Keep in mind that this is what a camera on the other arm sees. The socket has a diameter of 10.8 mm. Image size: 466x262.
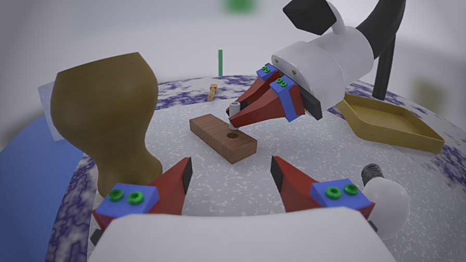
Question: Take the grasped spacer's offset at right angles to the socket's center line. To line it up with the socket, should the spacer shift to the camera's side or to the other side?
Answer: the camera's side
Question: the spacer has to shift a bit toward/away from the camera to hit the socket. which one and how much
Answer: toward, 14.2 mm
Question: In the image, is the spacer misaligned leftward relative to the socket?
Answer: No
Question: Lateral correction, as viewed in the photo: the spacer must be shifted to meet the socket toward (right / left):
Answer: Left
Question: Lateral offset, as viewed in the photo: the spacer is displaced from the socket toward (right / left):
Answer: Right
